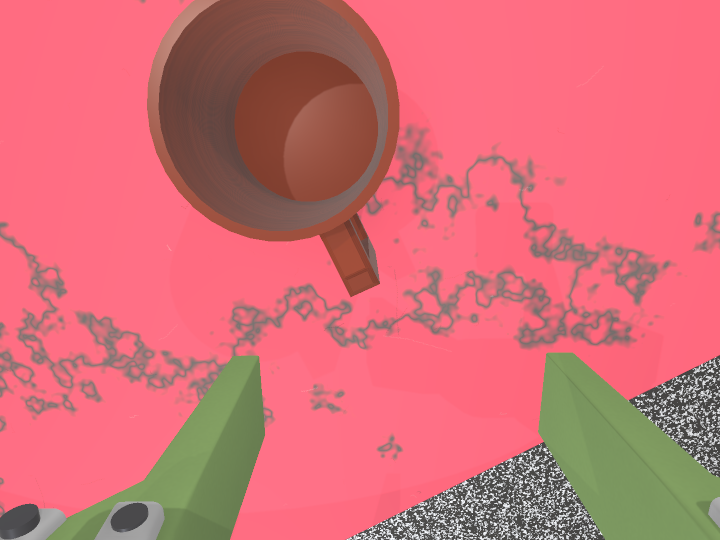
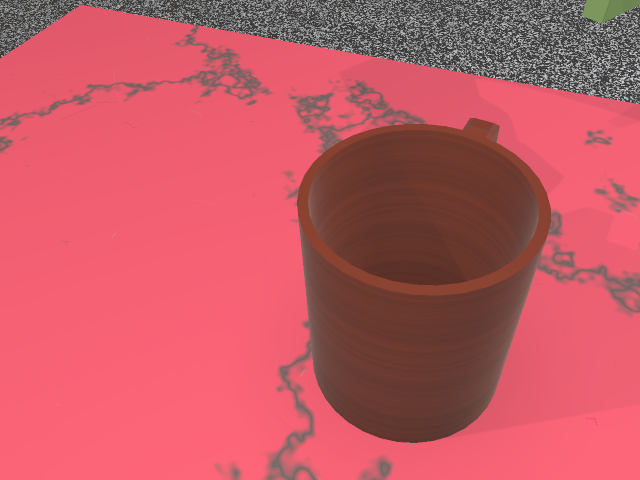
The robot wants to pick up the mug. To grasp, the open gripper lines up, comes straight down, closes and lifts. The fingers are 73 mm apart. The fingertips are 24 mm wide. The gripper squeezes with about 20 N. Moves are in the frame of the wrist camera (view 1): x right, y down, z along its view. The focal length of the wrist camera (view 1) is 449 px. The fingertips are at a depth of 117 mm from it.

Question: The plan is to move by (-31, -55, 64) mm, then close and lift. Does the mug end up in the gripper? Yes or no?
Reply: Yes
